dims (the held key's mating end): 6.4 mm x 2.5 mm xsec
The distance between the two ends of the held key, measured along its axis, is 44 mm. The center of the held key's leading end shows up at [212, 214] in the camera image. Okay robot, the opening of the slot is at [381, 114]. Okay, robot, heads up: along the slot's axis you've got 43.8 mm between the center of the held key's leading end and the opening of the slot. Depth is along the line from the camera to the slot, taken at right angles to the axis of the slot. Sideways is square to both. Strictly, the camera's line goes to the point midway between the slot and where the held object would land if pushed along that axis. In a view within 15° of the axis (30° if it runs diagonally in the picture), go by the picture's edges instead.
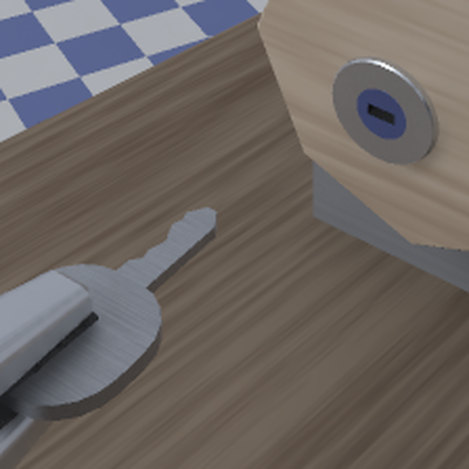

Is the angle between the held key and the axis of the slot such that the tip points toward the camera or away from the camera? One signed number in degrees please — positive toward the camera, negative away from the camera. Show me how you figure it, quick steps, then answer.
If it were straight, the held key would be seen about 59° from end-on
It's seen about 59° from end-on
Its rear end leans 59 - 59 = 0°
=> 0
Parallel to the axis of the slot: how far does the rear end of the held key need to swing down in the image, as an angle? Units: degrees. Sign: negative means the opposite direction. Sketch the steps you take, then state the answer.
Tip at [212, 214]
20 mm back along its center line: [127, 287]
If it were straight, that would be at [127, 287]
The difference has a component of 0.0 px down in the image
At about 6.19 px/mm, that's 0.0 / 6.19 = 0.0 mm
Its rear end leans asin(0.0 / 20) = 0° that way
=> 0
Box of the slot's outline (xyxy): [367, 103, 395, 125]
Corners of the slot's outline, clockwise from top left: [368, 103], [395, 114], [394, 125], [367, 113]
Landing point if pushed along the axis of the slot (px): [356, 90]
